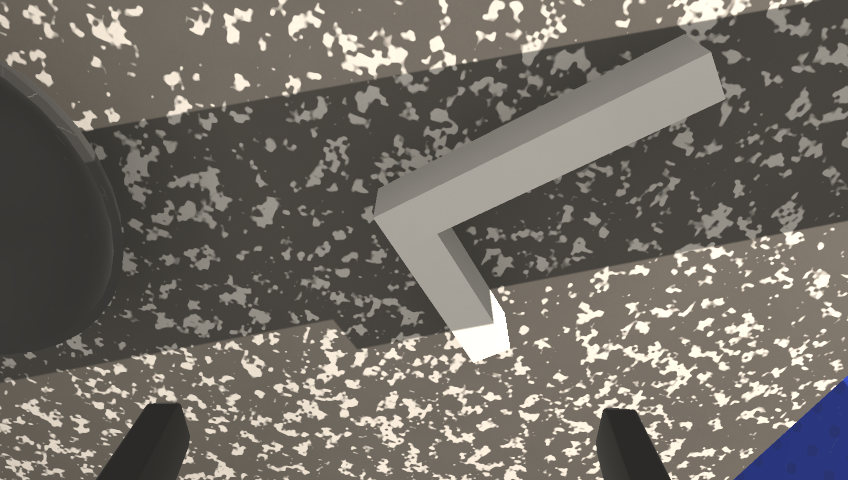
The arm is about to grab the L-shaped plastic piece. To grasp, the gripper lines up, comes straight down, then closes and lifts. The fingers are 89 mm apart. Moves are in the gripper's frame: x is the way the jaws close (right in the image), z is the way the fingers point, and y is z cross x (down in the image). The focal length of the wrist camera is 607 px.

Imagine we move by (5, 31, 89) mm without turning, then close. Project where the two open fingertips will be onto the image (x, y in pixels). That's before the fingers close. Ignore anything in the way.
(298, 290) and (542, 293)

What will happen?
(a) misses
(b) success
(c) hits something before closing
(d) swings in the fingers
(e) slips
b
